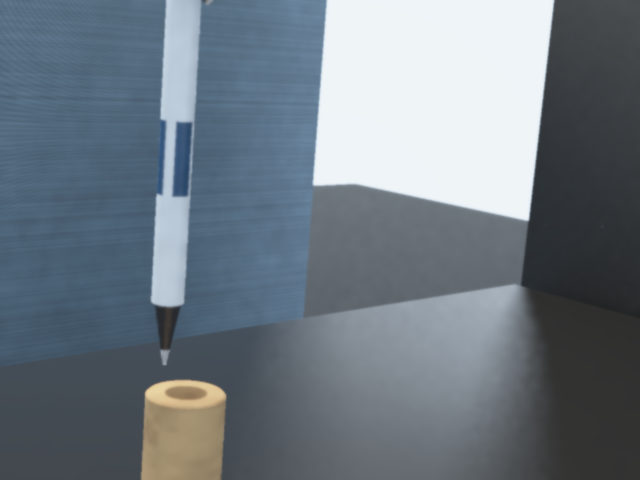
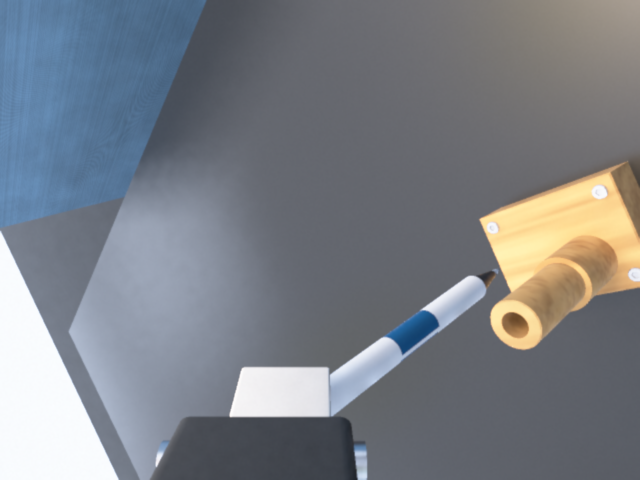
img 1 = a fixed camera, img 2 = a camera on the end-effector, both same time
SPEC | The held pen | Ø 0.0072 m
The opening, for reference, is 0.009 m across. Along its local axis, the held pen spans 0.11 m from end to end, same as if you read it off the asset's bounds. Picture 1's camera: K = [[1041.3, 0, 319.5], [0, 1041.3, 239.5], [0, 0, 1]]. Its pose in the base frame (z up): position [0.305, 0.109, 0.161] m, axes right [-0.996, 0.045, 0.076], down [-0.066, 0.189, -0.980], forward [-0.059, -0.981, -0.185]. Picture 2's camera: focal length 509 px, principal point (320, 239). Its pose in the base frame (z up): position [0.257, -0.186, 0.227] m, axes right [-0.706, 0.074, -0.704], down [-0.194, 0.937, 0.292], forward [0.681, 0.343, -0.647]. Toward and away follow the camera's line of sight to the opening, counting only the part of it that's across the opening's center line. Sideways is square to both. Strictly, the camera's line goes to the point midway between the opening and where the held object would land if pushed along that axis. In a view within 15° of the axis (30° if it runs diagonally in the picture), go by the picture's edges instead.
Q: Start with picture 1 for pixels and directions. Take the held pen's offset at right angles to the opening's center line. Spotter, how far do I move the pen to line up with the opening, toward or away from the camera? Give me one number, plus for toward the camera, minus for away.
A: +18 mm
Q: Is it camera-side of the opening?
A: No.
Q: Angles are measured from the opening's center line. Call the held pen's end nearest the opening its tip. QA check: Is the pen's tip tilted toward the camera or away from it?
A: The tip is tilted 2° away from the camera.
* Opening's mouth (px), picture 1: (186, 392)
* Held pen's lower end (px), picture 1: (164, 364)
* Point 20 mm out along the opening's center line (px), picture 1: (191, 300)
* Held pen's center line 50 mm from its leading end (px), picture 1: (176, 145)
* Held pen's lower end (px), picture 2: (498, 269)
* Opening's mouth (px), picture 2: (514, 325)
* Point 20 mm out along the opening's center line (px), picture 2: (483, 352)
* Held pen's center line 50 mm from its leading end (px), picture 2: (403, 340)
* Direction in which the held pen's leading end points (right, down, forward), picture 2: [0.70, -0.32, 0.64]
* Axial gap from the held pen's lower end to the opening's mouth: 0 mm
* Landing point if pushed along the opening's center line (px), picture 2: (498, 269)
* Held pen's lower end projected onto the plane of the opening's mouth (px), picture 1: (164, 365)
